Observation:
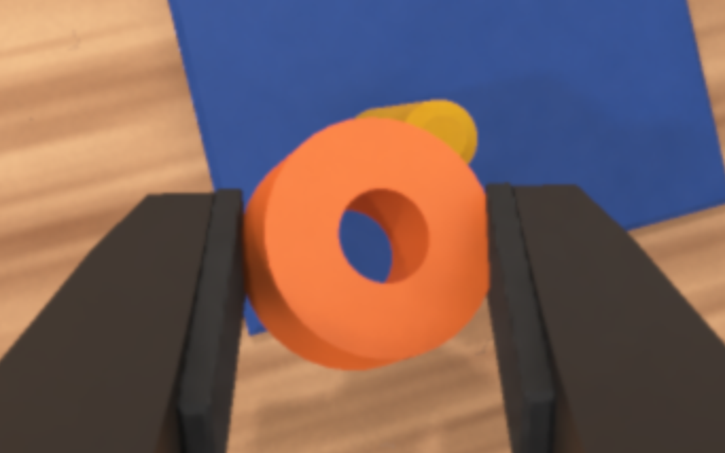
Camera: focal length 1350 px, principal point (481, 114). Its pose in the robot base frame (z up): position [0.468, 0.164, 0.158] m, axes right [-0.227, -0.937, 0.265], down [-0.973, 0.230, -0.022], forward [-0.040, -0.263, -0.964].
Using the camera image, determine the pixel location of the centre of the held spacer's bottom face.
(349, 255)
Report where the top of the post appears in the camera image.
(443, 139)
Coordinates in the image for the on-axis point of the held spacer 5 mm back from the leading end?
(369, 244)
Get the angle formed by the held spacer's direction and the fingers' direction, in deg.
47 degrees
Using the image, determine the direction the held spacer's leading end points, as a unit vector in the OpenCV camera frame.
[-0.41, 0.27, 0.87]
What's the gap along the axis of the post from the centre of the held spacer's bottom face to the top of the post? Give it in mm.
Can't tell exactly from nearly end-on: roughly 0 to 6 mm. A look from the side would settle it.
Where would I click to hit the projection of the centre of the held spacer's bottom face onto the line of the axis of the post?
(454, 138)
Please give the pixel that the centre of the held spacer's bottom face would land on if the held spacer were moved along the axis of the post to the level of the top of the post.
(341, 251)
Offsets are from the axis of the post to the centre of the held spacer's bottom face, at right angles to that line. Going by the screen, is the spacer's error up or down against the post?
The error is down on the screen.
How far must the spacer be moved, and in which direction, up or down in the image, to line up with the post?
10 mm up
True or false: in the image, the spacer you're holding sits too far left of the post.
True
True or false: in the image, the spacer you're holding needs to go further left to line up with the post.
False
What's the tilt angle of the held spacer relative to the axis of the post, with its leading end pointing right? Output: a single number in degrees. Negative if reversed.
-10
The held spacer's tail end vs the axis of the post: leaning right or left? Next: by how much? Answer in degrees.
Right, 10 degrees
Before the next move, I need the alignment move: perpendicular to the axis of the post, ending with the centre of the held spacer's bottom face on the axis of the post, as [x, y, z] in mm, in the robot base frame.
[7.7, -11.6, 0.0]
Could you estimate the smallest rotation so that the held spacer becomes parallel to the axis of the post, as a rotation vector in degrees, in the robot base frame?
[-13, -12, 0]
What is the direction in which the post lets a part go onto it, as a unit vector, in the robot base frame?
[0.00, 0.00, -1.00]
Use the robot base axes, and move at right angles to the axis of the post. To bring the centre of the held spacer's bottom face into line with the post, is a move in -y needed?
Yes
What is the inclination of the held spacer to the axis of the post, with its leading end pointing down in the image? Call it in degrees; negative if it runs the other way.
15
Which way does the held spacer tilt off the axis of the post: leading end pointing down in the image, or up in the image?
Down
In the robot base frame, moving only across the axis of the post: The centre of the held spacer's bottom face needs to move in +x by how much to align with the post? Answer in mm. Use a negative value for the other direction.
8
